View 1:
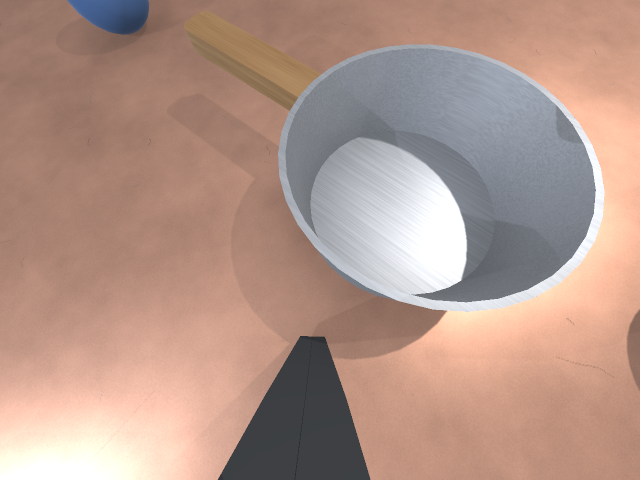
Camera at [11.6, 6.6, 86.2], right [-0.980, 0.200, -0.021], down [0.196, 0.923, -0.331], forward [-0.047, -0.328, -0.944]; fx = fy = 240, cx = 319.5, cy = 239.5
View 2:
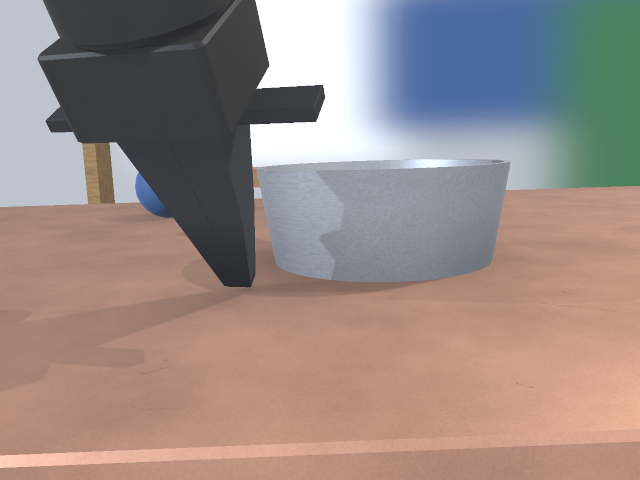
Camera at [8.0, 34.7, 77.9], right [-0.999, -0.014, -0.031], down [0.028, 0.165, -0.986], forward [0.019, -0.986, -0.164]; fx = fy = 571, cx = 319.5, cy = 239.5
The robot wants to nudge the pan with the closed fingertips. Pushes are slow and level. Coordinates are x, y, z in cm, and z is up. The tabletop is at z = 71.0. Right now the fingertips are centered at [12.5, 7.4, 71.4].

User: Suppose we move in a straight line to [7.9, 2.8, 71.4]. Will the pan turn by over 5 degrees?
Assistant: No
